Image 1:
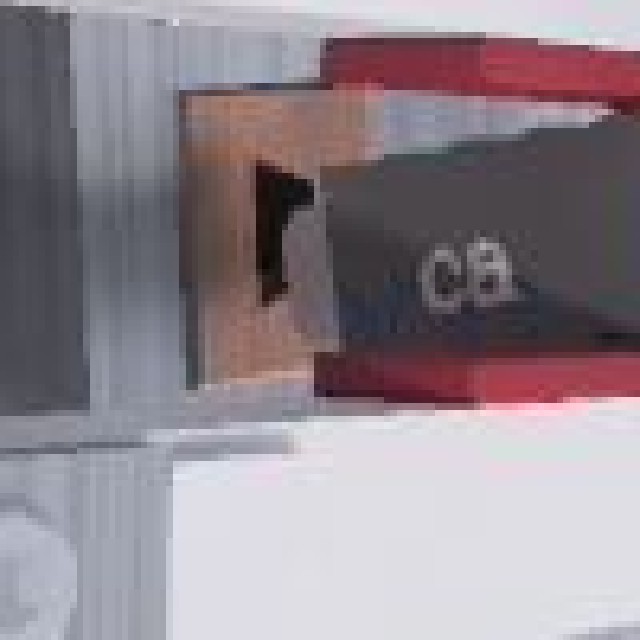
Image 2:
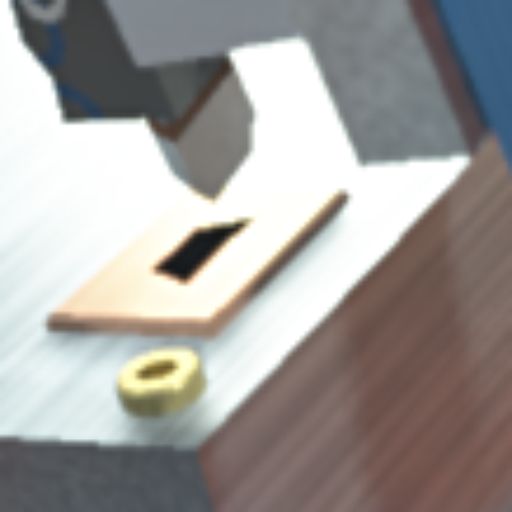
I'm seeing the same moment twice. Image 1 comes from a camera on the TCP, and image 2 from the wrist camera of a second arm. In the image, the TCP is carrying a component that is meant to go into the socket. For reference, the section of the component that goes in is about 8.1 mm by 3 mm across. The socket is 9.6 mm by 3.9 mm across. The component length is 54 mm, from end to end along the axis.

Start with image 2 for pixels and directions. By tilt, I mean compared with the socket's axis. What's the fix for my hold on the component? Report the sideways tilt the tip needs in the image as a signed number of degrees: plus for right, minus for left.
-9°
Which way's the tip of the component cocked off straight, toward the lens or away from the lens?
Away
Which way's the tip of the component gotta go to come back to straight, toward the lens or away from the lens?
Toward
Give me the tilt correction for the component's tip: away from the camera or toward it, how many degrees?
Toward the camera, 6°
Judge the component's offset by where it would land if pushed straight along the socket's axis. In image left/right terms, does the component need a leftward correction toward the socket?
Yes
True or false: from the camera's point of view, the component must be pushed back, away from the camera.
False
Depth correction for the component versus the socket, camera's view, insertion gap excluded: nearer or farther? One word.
nearer
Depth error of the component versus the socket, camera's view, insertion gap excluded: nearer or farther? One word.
farther
